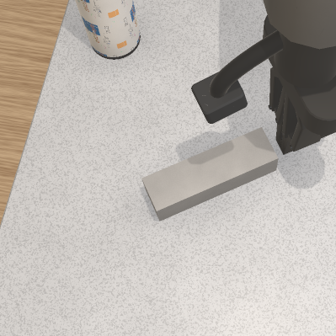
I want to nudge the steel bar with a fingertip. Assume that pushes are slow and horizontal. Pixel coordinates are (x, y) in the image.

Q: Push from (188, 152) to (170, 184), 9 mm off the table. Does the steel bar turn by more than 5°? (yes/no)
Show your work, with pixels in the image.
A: In the image, it goes mostly down.
The center of mass is at (210, 174).
The push's line passes left of the center of mass.
Pushing down, left of the center of mass, turns it counterclockwise.
Answer: yes
